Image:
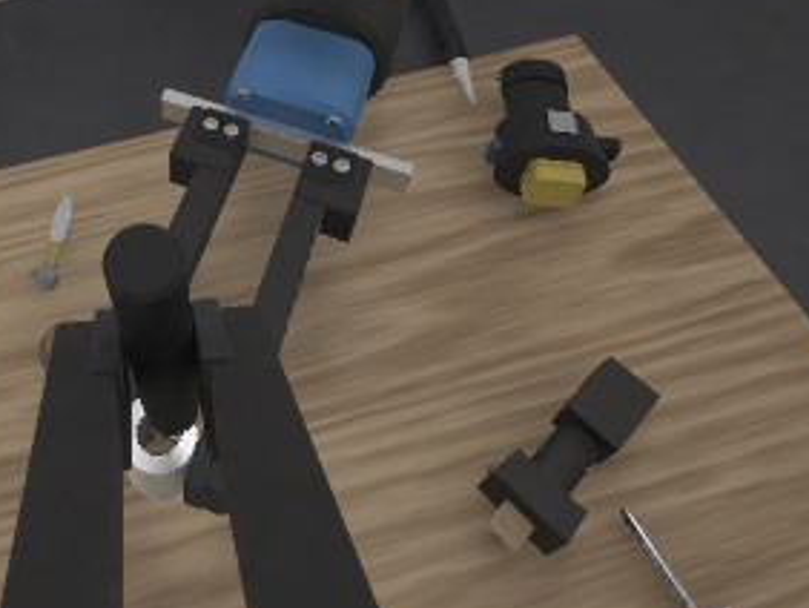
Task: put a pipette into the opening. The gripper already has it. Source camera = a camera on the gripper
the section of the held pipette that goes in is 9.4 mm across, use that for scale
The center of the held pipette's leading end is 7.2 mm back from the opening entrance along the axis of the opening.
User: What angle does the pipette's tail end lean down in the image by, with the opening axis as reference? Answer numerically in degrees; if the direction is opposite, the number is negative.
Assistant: 1

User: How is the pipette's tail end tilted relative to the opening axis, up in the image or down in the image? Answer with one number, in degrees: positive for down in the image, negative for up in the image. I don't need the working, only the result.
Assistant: 1

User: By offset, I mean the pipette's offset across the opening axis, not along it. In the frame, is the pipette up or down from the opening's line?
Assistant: It's down from the line in the frame.

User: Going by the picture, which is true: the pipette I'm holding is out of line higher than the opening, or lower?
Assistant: lower

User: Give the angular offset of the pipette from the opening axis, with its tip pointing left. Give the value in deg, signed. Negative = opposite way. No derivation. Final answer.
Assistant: -2

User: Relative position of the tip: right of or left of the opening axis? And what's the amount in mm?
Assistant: Right, 5.3 mm

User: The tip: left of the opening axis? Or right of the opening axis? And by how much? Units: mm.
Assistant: Right, 5.3 mm
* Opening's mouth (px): [158, 432]
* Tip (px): [178, 438]
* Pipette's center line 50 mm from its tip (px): [166, 377]
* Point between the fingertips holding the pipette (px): [160, 348]
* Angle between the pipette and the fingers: 45°
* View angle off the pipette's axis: 13°
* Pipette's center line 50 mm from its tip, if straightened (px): [174, 371]
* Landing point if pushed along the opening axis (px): [178, 445]
